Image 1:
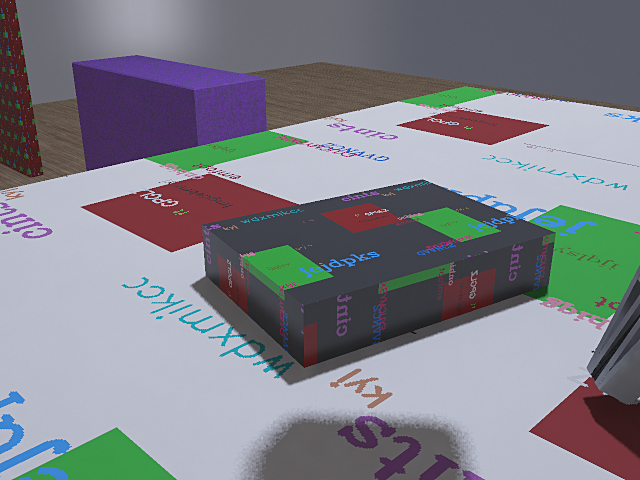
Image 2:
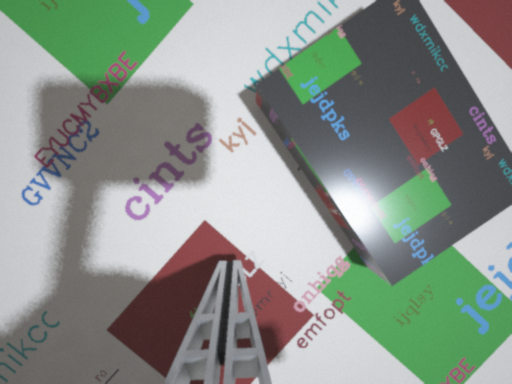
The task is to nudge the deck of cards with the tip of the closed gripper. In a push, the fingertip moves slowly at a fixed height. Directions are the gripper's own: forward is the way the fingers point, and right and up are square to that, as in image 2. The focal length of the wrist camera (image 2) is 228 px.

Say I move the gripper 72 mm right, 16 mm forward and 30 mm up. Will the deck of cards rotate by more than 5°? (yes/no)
yes

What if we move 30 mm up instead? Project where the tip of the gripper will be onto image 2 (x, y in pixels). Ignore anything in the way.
[225, 213]

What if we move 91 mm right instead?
[428, 262]
